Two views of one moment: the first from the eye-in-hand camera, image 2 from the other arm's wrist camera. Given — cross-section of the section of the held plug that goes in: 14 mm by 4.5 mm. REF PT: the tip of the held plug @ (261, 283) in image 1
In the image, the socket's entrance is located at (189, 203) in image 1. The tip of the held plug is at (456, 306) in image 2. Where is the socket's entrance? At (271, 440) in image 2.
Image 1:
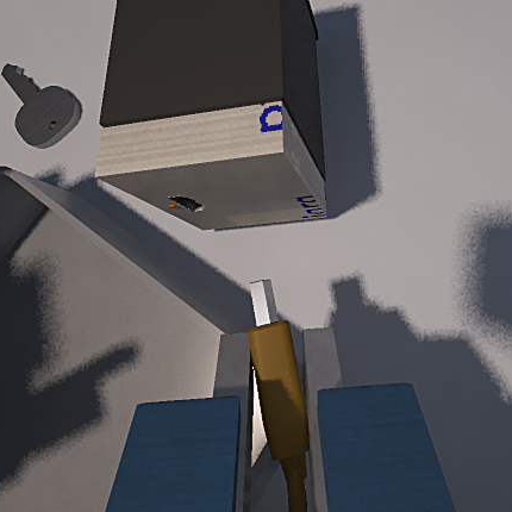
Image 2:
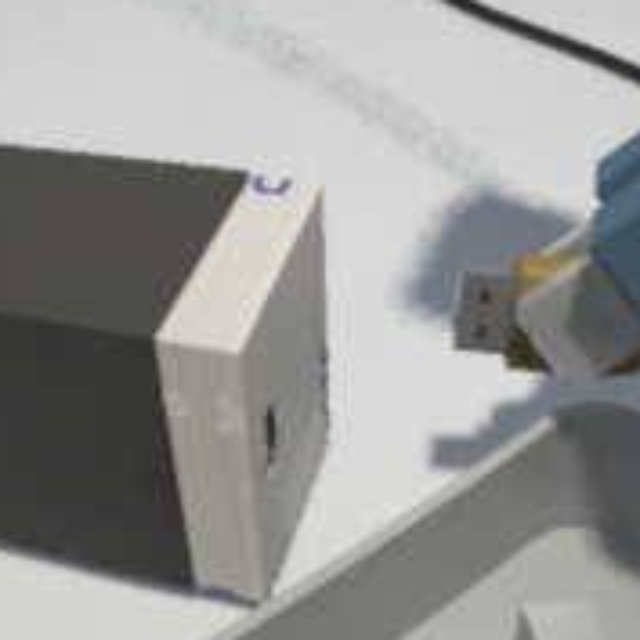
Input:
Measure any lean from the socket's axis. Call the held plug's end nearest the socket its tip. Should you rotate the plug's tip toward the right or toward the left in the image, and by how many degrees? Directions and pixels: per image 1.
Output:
Toward the right, 10°

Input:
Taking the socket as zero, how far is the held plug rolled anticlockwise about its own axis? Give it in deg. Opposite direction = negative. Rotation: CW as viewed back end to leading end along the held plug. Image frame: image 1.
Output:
-16

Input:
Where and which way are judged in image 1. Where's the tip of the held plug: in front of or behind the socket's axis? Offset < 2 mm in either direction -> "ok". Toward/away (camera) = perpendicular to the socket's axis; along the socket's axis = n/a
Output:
In front

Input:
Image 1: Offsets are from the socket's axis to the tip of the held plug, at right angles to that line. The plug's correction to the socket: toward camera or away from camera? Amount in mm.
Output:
Away from camera, 21 mm.
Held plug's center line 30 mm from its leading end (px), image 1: (288, 432)
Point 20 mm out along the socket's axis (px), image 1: (186, 276)
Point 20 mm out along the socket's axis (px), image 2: (394, 461)
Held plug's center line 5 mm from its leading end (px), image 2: (486, 309)
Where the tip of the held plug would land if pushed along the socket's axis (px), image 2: (310, 286)
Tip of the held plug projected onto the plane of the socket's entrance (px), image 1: (260, 179)

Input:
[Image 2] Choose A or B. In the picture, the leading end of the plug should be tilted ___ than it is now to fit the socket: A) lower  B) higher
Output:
B

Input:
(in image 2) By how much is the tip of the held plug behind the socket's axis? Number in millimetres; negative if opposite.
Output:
10

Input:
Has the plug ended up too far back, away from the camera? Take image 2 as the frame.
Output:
Yes
